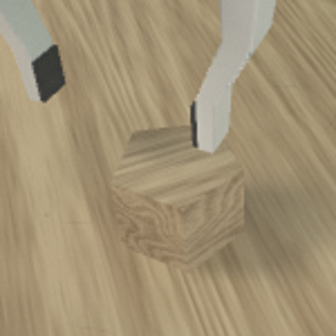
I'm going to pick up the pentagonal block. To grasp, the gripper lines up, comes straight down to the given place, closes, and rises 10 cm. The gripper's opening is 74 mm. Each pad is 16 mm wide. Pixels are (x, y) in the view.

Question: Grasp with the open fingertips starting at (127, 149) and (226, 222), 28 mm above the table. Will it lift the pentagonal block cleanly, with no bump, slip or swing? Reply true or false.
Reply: true
